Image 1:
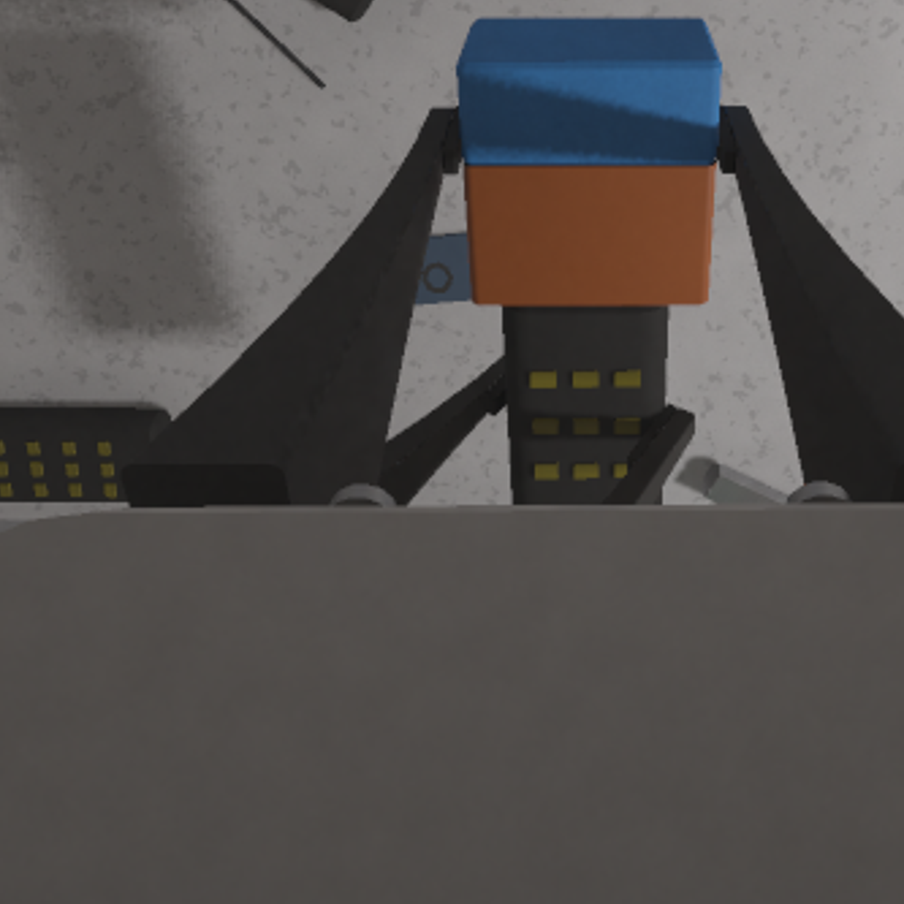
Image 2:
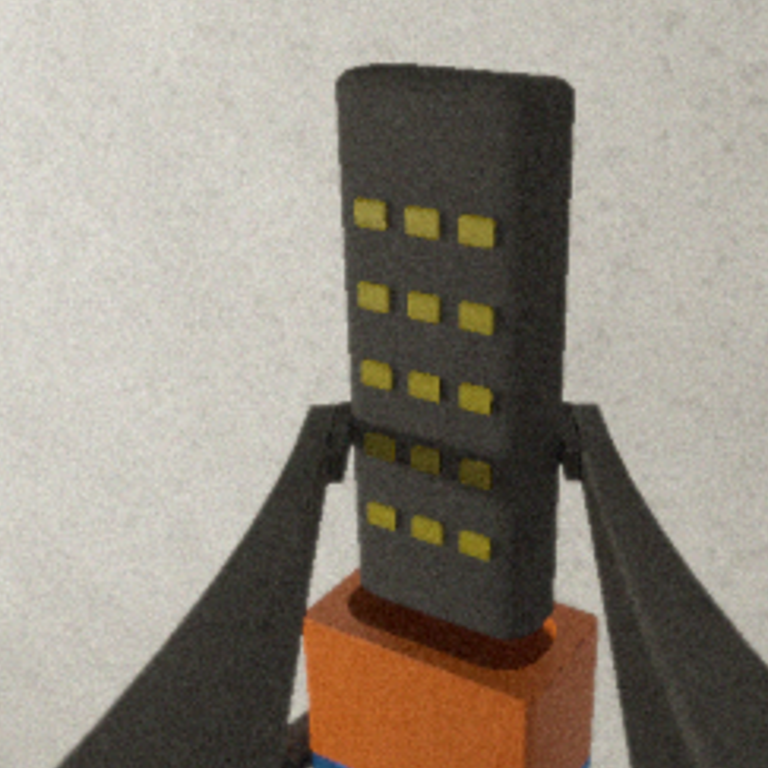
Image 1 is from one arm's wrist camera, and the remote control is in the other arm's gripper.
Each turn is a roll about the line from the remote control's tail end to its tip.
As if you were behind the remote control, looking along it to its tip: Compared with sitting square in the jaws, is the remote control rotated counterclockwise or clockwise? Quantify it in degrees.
31 deg clockwise
